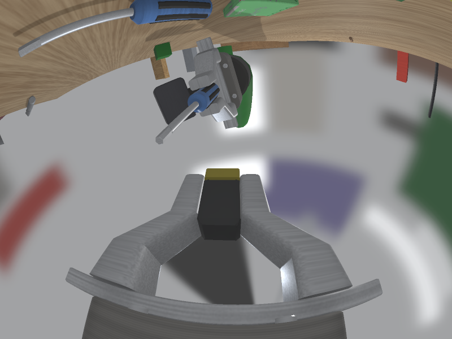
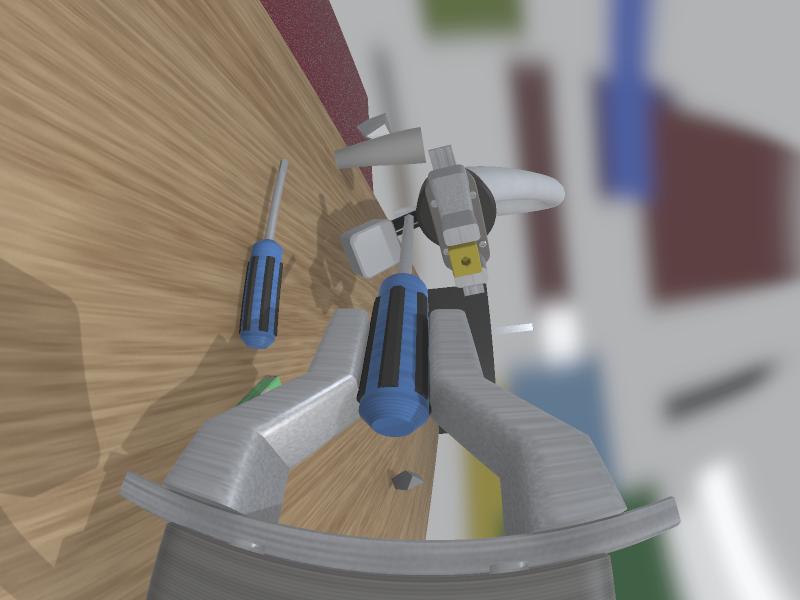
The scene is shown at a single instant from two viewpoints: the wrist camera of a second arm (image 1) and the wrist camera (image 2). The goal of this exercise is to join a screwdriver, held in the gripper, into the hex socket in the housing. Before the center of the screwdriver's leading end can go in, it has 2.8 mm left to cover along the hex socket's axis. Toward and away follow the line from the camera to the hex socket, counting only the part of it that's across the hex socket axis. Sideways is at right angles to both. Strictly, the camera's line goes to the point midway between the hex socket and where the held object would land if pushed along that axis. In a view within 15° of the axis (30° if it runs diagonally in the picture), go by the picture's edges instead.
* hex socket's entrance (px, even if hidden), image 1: (223, 179)
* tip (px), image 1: (159, 140)
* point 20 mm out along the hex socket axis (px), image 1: (225, 155)
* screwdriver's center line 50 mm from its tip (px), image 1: (195, 105)
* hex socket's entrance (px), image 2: (465, 261)
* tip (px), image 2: (409, 218)
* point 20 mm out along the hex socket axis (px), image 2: (469, 281)
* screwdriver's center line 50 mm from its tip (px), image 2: (404, 284)
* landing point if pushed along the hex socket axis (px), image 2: (409, 216)
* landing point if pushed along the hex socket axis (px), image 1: (156, 144)

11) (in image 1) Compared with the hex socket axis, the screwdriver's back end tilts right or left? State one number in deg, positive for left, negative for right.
-7.4

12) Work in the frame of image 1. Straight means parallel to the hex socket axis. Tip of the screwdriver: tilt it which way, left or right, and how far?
7.4° to the right

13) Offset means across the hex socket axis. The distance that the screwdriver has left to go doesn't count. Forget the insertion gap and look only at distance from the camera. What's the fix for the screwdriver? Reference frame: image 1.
Move it away from the camera.

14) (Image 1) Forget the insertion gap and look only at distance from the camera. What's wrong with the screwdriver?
Too close to the camera.
